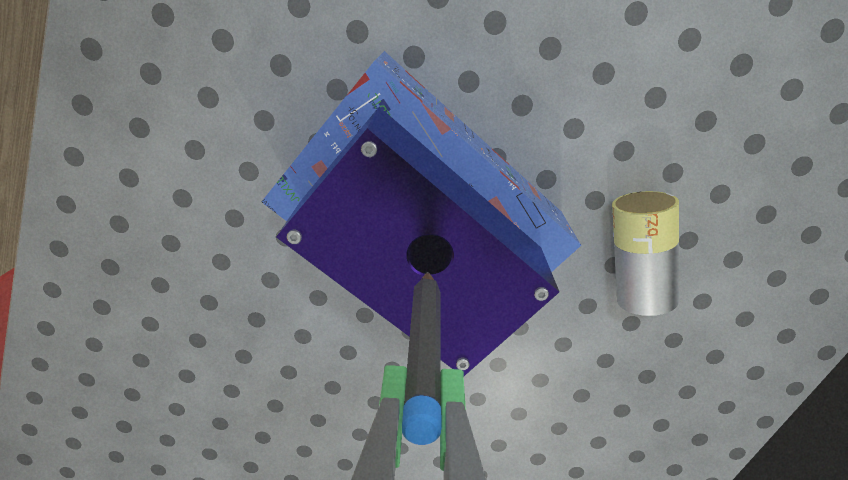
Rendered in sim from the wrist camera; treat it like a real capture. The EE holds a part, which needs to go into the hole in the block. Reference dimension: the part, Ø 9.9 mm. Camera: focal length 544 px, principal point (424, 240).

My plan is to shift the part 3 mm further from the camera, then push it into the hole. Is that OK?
Not yet. That move goes the wrong way. Move the part 3 mm nearer to the camera. Then guide it straight in.
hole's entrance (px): (430, 255)
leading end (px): (427, 272)
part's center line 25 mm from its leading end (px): (426, 304)
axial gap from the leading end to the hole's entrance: 10 mm
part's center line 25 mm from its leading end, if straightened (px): (426, 305)
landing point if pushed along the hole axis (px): (428, 262)
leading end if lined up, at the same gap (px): (429, 266)
